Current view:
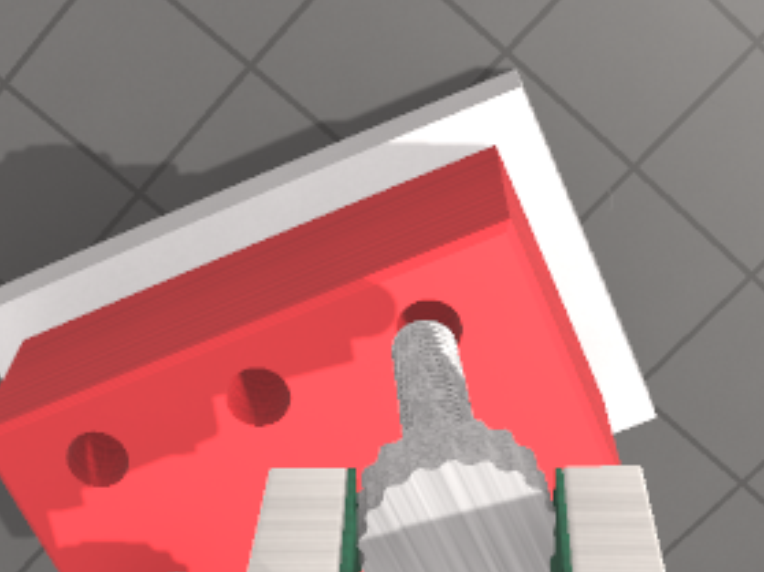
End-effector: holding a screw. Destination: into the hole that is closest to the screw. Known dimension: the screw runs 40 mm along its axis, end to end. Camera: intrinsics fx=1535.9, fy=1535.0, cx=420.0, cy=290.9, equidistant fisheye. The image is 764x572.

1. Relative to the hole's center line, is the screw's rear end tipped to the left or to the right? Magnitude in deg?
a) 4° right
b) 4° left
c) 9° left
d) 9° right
a
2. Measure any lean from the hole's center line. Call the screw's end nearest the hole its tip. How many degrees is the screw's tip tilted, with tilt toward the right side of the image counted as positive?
-4°
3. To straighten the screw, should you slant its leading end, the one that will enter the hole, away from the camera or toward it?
away
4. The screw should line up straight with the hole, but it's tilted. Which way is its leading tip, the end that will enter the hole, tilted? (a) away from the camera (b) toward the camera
b
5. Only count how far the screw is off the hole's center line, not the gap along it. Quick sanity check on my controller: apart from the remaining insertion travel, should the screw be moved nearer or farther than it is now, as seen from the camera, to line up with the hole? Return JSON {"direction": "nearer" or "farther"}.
{"direction": "farther"}
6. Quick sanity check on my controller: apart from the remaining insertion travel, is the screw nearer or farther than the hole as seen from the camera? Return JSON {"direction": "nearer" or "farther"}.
{"direction": "nearer"}
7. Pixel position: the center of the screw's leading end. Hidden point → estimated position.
(423, 348)
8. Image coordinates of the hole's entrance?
(428, 330)
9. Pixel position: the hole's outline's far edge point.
(430, 360)
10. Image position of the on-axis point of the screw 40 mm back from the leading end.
(459, 543)
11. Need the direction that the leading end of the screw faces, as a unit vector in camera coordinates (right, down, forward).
[-0.08, -0.43, 0.90]
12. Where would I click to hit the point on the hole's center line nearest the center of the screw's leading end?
(430, 369)
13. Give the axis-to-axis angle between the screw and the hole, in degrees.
5°
